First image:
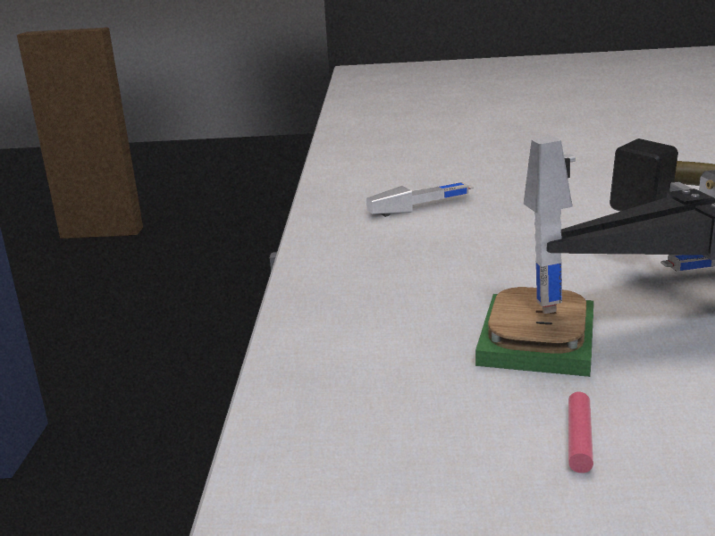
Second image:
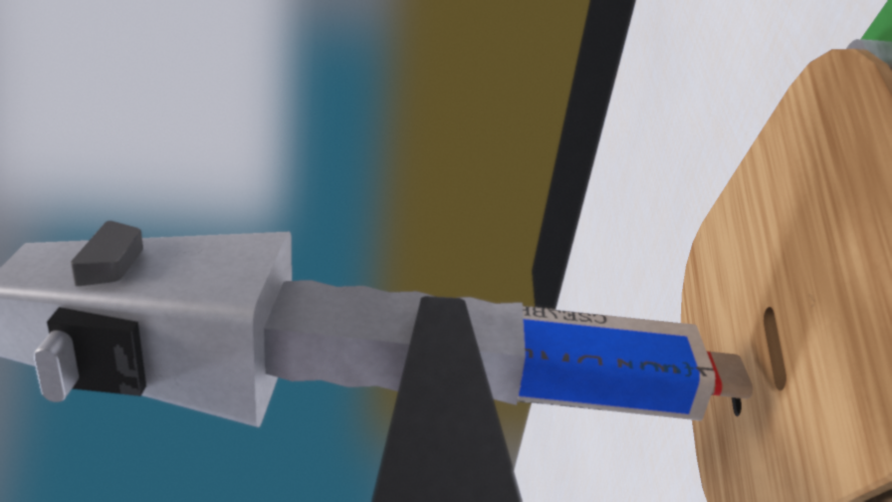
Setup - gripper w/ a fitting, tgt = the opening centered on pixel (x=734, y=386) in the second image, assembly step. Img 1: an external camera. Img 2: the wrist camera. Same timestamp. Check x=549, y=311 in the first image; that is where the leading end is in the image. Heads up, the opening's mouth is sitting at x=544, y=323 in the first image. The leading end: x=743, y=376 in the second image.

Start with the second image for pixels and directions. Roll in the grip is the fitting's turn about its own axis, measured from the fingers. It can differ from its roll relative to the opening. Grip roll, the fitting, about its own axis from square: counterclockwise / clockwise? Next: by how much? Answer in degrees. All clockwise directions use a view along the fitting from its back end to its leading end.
0°

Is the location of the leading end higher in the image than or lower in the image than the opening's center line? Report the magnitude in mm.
higher, 1.4 mm

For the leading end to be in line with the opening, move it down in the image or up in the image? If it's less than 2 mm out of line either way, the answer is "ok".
ok

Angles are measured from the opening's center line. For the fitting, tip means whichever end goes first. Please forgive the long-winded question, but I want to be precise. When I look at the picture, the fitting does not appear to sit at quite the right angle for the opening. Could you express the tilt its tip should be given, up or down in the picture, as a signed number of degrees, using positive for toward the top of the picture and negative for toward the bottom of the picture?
+3°

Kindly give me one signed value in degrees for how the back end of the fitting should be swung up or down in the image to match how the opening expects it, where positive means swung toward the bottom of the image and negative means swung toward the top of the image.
+3°

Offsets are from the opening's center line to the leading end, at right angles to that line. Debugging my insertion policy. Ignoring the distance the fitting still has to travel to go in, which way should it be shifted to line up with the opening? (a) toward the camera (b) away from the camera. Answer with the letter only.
b

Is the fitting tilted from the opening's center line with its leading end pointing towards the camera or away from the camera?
towards

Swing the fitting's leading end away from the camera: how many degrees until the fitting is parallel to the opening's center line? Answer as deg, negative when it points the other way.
2

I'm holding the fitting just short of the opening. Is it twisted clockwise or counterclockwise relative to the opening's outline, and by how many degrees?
Counterclockwise, 28 degrees.
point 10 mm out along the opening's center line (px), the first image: x=544, y=305
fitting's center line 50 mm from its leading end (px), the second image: x=343, y=333
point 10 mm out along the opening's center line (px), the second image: x=660, y=381
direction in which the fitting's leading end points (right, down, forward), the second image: [0.99, 0.11, 0.00]
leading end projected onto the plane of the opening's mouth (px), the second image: x=762, y=377
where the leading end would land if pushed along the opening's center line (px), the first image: x=549, y=316
